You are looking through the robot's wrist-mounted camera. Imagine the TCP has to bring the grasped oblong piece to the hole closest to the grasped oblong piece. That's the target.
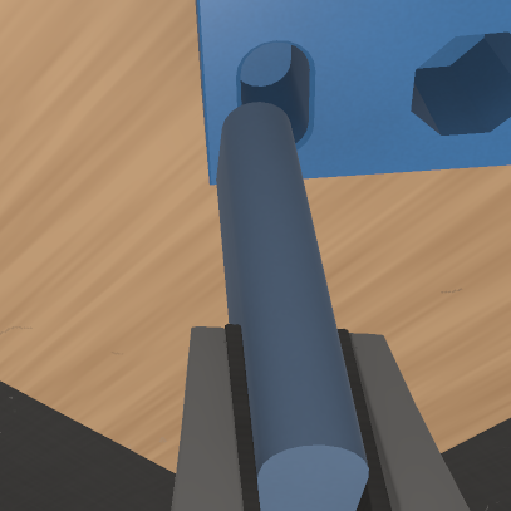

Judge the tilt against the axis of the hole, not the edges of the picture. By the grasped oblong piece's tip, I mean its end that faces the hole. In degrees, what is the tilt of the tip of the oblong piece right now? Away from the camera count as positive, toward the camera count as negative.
-1.7°
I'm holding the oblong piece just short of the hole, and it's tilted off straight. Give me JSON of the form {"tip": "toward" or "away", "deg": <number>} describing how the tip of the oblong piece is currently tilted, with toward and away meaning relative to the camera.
{"tip": "toward", "deg": 1.7}
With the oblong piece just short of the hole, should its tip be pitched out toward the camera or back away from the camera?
Back away from the camera
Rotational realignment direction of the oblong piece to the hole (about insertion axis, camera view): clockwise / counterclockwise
counterclockwise
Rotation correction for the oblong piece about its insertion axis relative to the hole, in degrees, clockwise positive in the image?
-7.5
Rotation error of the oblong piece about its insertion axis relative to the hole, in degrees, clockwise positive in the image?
+7.5
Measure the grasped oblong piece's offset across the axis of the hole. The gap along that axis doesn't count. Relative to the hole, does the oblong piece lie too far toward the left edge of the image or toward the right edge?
It lies too far toward the left edge.
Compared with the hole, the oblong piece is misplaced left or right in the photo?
Left
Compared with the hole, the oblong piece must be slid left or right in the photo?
Right
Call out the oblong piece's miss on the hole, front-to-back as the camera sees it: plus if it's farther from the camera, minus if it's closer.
+3 mm
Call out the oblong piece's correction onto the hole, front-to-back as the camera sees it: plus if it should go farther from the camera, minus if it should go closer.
-3 mm
